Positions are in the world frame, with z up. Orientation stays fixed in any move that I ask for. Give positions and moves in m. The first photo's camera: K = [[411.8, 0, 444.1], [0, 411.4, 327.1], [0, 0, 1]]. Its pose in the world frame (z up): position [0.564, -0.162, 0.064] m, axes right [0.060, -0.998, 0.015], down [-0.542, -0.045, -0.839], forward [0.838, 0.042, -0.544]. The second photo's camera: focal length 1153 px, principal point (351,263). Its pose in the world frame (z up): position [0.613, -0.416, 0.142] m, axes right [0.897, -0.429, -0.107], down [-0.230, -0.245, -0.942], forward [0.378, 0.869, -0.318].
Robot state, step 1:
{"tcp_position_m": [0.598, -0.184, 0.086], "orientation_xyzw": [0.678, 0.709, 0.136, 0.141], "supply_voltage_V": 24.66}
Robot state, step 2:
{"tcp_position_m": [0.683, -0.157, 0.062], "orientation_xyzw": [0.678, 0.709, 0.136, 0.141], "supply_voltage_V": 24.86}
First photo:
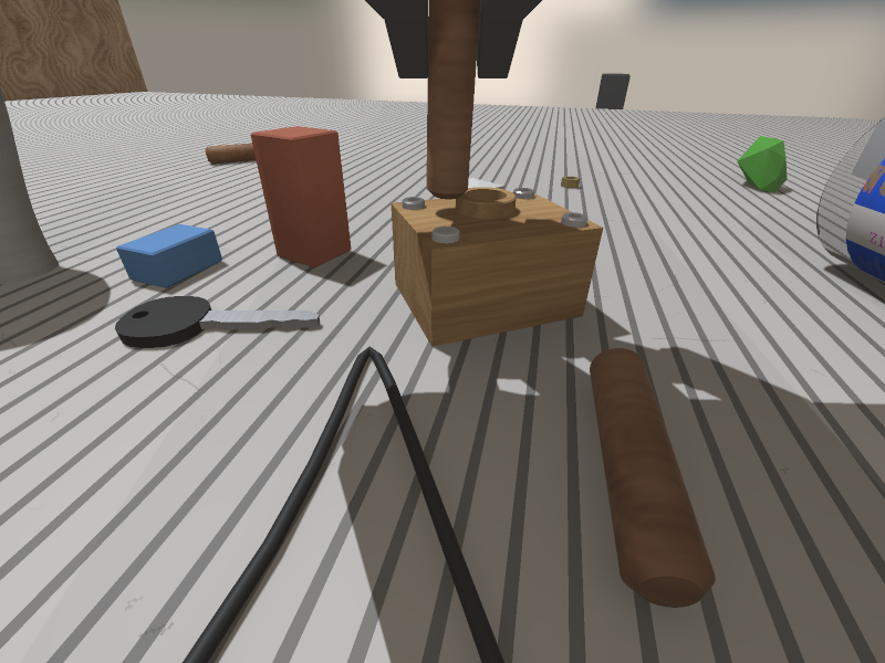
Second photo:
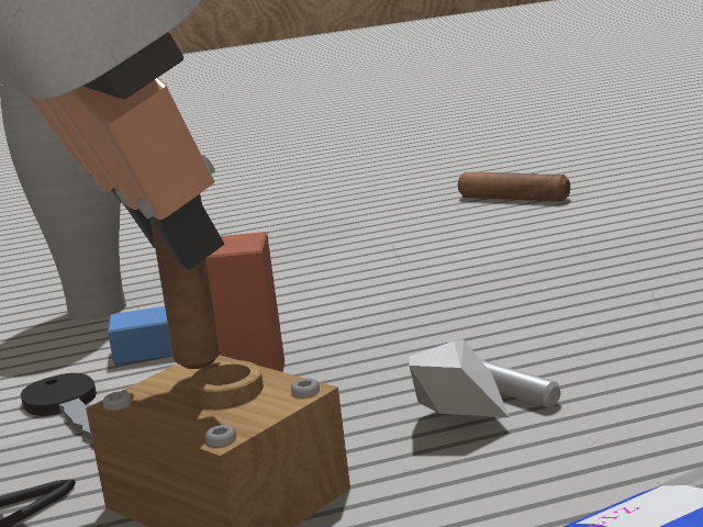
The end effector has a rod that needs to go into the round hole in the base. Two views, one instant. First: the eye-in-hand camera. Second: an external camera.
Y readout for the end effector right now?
-0.157 m
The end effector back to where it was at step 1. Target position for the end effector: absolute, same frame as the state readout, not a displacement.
[0.598, -0.184, 0.086]
